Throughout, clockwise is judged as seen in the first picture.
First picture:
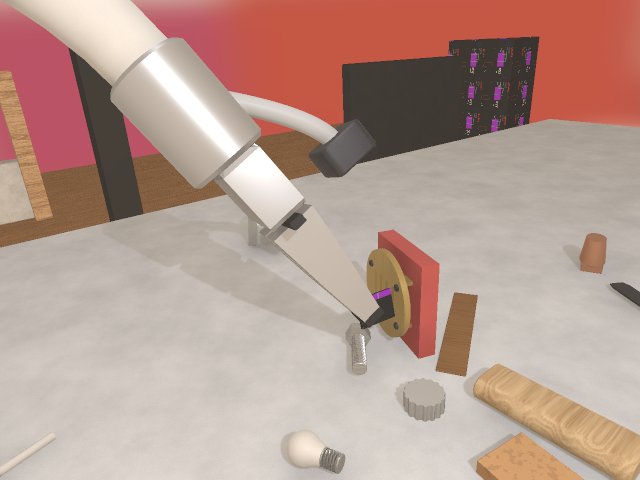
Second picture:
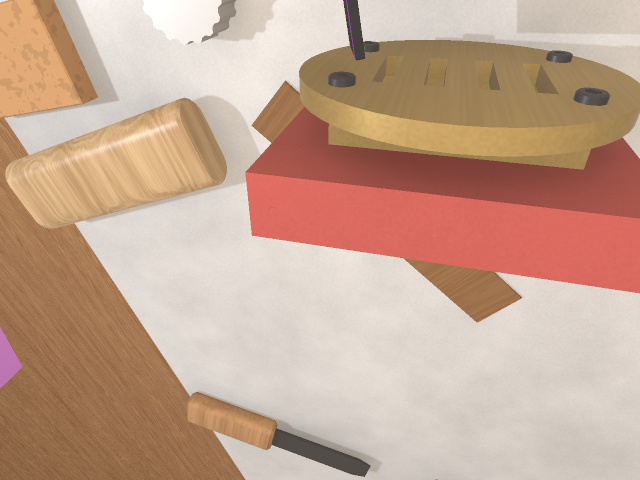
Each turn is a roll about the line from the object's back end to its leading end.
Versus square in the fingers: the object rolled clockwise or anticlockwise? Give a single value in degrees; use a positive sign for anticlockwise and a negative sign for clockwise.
0
